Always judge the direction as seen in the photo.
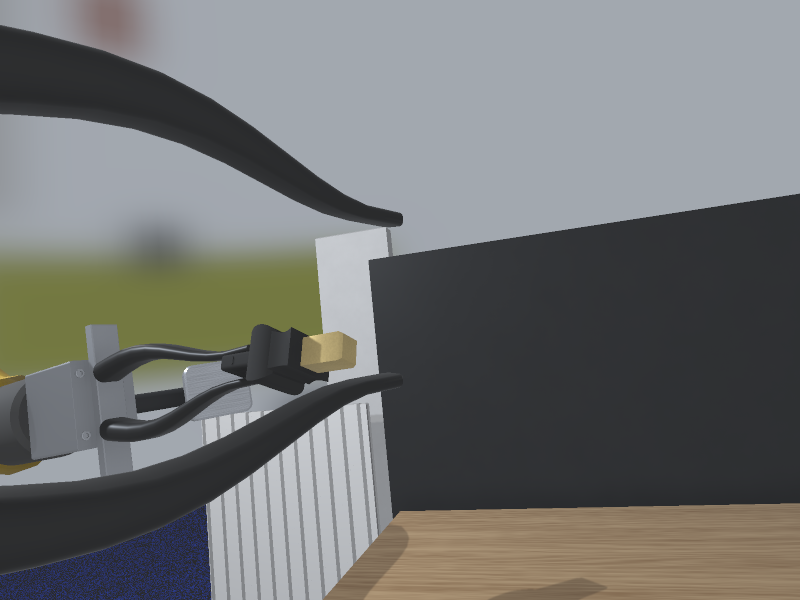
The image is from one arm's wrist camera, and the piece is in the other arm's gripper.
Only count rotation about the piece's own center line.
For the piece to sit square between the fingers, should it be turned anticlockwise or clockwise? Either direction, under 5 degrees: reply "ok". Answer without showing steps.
Anticlockwise
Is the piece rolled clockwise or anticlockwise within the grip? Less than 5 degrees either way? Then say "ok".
Clockwise
